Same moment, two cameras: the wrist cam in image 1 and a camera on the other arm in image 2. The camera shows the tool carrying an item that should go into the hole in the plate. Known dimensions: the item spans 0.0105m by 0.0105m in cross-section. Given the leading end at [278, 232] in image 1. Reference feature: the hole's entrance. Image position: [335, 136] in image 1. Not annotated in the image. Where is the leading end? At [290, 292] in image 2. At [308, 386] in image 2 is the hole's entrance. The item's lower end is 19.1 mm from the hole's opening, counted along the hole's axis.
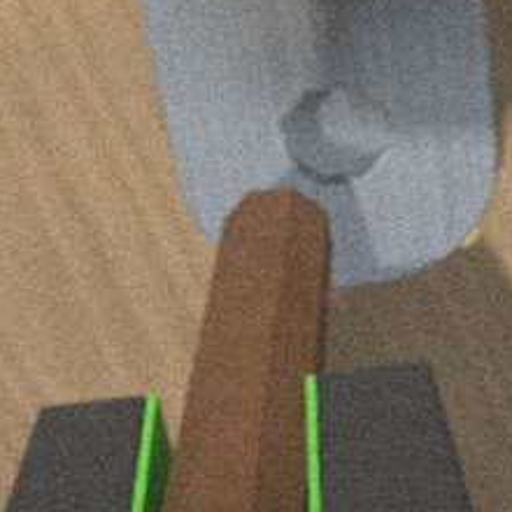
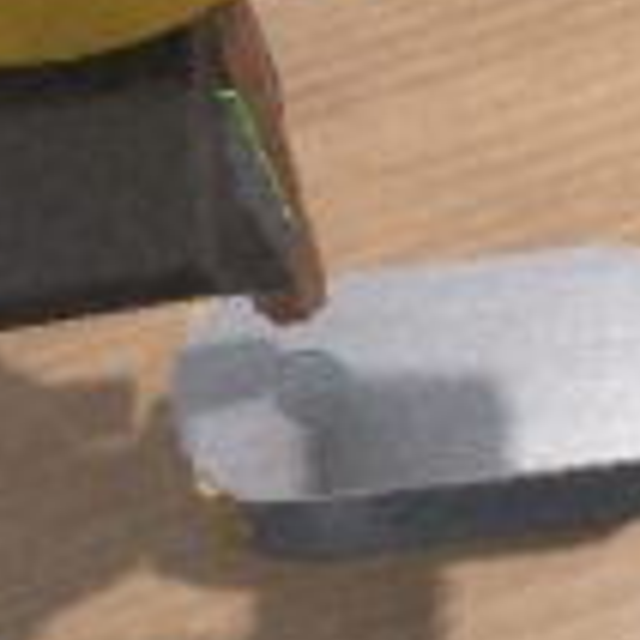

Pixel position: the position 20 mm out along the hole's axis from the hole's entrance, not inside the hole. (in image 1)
[334, 229]
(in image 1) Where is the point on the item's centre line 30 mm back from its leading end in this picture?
[247, 455]
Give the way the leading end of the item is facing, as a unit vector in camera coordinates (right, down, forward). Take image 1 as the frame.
[0.08, -0.44, 0.90]
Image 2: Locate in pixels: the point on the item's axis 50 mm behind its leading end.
[220, 73]
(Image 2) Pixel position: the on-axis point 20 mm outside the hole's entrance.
[293, 324]
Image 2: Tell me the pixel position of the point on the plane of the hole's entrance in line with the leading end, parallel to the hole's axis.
[304, 352]
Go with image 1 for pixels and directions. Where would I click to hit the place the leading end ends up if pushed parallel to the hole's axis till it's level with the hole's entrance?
[286, 143]
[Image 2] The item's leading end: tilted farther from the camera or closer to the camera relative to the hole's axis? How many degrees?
Closer, 3°
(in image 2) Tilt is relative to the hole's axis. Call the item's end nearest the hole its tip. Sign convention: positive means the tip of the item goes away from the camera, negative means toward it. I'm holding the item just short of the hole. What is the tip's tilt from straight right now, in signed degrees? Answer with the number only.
-3
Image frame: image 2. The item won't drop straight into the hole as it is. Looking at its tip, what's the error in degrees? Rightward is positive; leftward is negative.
+2°
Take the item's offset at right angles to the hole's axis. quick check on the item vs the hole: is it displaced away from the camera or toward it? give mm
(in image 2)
away from the camera, 6 mm
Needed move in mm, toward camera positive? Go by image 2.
6 mm
